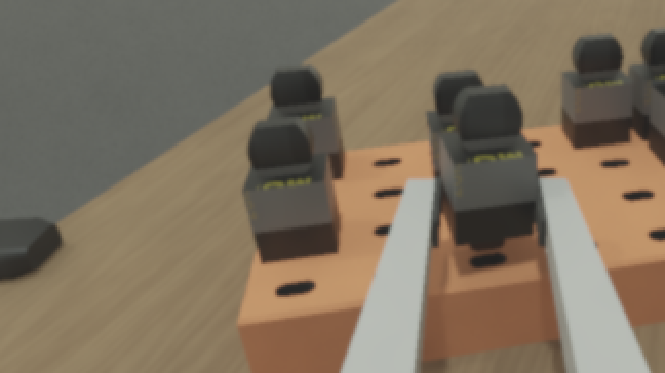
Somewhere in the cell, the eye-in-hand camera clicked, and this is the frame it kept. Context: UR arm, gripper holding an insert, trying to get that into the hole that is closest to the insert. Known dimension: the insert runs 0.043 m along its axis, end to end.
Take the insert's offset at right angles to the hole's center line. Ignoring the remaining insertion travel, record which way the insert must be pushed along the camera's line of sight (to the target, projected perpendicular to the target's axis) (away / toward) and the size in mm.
Toward, 2.4 mm

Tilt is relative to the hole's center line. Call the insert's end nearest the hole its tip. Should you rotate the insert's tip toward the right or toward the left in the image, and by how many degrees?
Toward the right, 3.3°

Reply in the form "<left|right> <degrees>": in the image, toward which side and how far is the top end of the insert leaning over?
right 3.3

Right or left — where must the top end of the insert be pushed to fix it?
It must be pushed to the left.

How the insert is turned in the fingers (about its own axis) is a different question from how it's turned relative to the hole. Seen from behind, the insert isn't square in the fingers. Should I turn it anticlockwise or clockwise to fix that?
clockwise

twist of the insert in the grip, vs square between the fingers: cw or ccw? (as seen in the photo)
ccw

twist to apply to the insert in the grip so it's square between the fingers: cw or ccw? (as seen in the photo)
cw
